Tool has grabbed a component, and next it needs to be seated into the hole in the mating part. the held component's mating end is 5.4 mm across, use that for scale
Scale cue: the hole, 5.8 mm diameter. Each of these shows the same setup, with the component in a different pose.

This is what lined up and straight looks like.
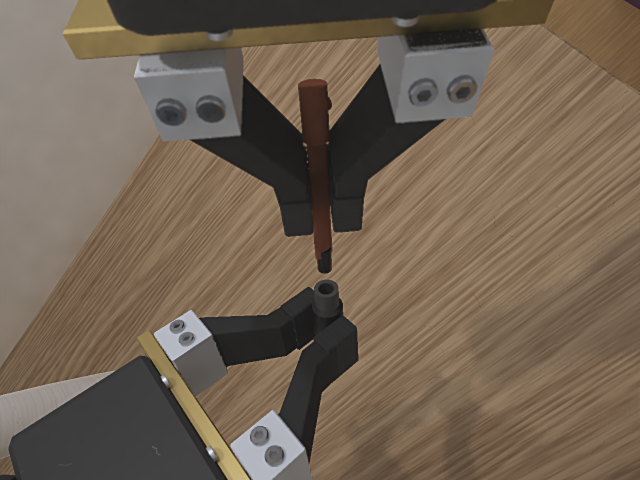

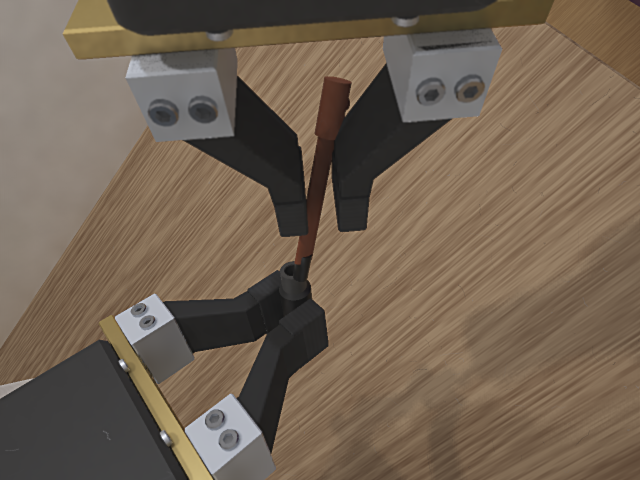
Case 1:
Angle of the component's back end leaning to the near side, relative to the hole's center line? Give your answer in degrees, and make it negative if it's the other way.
-9
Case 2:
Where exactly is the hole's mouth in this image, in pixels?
(292, 270)

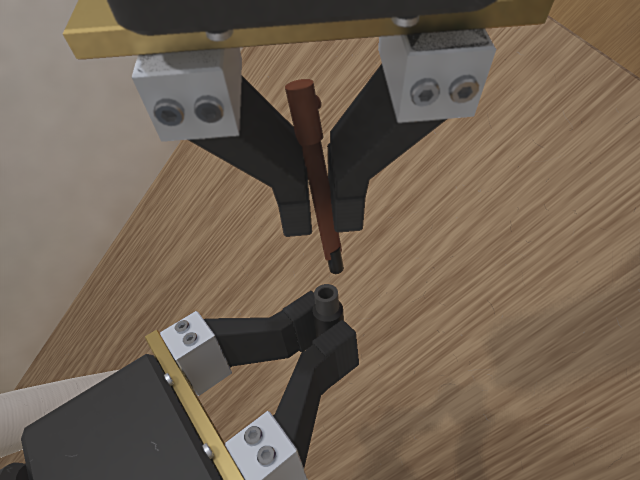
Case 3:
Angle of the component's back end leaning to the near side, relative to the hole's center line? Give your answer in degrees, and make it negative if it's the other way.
-1
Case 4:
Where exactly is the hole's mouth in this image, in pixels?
(325, 292)

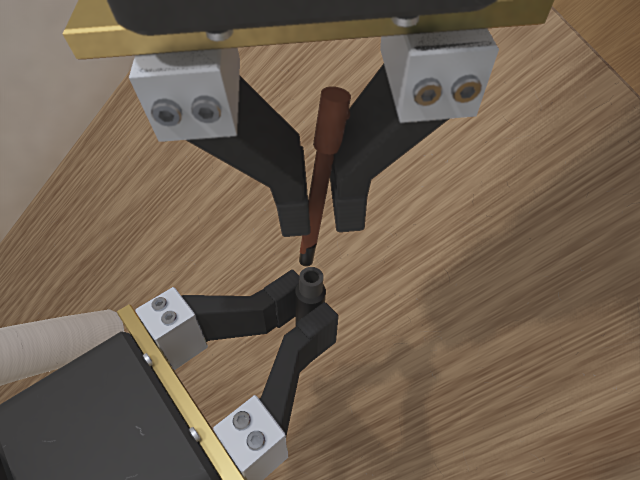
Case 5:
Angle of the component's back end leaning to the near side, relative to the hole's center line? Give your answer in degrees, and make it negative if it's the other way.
0
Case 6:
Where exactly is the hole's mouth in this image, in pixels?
(311, 276)

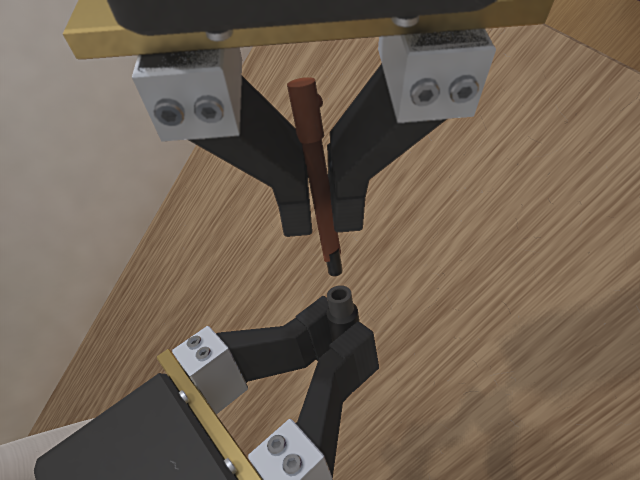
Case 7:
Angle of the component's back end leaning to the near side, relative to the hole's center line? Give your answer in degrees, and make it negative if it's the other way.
0
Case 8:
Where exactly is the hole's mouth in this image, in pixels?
(339, 294)

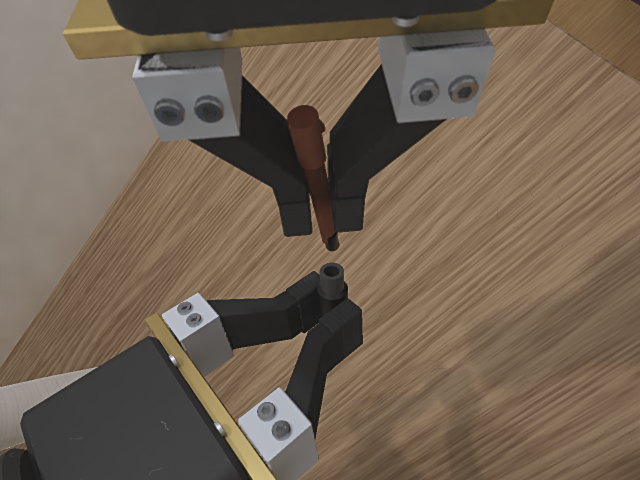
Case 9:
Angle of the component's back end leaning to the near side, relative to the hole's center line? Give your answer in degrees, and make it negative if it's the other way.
21
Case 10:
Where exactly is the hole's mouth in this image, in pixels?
(331, 270)

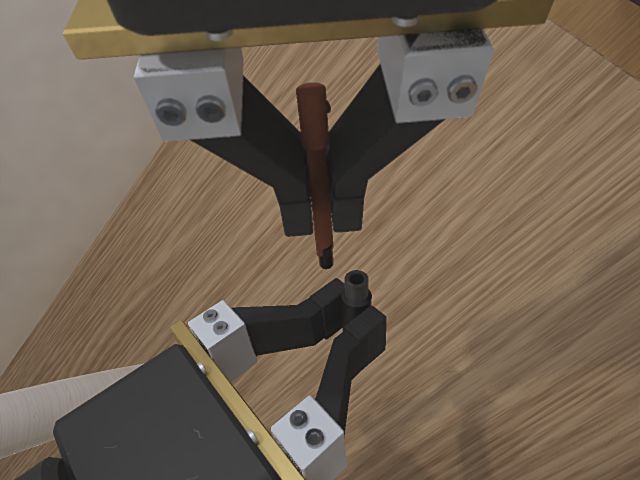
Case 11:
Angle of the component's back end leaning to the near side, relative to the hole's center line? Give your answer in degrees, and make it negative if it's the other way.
5
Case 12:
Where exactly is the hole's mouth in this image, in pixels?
(356, 278)

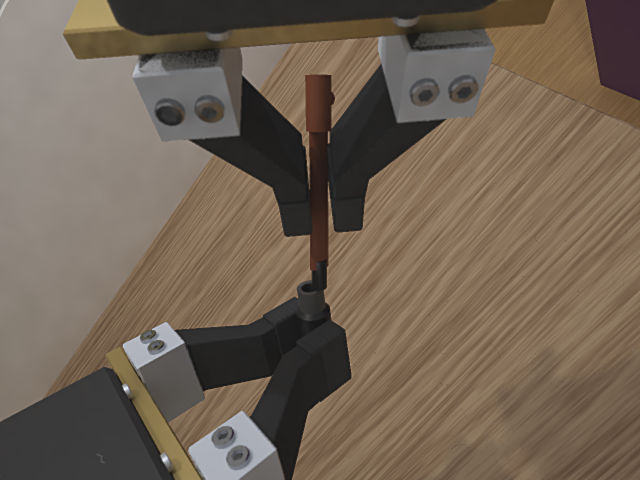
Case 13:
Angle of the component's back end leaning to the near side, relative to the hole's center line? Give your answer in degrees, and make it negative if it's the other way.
-8
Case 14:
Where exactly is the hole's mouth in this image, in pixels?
(309, 287)
